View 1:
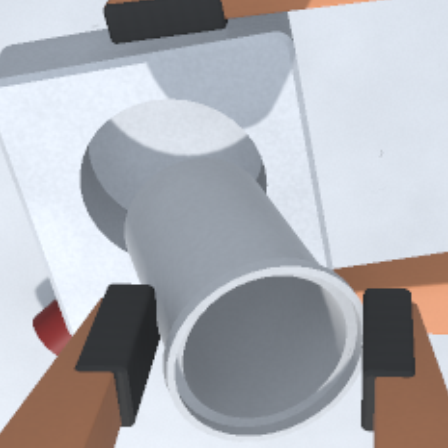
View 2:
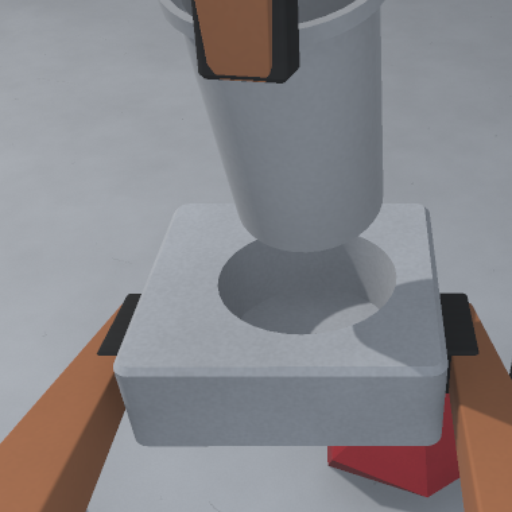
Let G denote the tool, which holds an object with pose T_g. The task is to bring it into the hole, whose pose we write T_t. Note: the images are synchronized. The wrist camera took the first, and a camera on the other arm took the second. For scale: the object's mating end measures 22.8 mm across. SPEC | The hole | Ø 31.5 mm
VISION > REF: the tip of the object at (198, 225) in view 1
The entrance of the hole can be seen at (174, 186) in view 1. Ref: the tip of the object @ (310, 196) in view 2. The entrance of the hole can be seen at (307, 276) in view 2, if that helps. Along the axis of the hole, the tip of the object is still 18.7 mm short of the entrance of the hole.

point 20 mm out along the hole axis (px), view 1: (171, 244)
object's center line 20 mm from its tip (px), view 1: (234, 291)
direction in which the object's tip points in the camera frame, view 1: [-0.37, -0.54, 0.75]
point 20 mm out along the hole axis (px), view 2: (300, 174)
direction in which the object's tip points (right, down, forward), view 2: [0.05, 0.58, 0.81]
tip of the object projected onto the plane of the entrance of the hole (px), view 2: (316, 292)
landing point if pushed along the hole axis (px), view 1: (199, 172)

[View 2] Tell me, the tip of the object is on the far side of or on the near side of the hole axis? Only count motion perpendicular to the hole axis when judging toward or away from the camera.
near side

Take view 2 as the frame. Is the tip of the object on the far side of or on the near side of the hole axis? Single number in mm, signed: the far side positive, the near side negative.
-4.7

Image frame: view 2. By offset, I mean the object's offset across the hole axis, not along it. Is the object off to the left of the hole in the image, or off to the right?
It's off to the right.

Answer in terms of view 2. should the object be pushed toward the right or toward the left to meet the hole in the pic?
toward the left

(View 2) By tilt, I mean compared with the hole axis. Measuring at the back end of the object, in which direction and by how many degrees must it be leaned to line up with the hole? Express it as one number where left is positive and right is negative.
-4°

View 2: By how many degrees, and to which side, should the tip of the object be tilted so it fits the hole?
4° to the left

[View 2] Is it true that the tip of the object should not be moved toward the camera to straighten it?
No

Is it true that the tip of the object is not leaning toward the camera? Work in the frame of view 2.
Yes

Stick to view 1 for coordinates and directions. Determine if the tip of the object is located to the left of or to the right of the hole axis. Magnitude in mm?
4.0 mm right

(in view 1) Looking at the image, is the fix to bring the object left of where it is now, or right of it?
The fix is to bring it left.
